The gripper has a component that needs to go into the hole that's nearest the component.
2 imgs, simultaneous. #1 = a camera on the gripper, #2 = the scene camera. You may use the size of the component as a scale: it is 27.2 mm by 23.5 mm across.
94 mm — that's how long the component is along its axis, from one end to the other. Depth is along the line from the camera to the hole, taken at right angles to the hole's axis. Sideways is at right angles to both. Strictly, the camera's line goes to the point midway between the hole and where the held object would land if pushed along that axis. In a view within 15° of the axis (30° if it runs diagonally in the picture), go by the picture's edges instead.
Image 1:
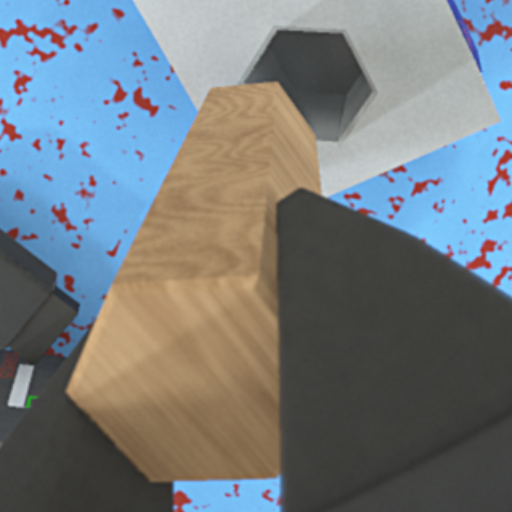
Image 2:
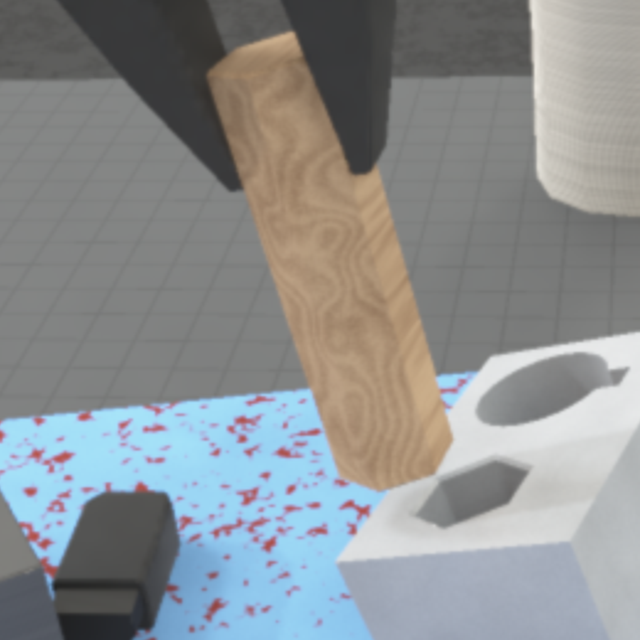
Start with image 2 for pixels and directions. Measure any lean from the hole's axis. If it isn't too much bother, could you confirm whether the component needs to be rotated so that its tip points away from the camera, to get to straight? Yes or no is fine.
No
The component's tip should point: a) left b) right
b
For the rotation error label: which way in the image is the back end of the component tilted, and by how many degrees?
Right, 7°
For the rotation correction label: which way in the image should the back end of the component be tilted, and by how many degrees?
Left, 7°
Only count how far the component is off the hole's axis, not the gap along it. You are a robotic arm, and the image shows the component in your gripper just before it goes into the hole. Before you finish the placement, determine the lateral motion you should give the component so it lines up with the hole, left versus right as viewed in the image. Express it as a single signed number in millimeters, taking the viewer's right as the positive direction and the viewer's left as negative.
+12 mm
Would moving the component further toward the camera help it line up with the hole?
Yes
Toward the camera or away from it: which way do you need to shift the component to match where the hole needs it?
Toward
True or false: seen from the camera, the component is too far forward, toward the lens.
False
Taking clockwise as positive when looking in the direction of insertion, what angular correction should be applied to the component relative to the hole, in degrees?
7°
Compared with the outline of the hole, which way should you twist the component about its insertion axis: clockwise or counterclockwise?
Twist it clockwise.
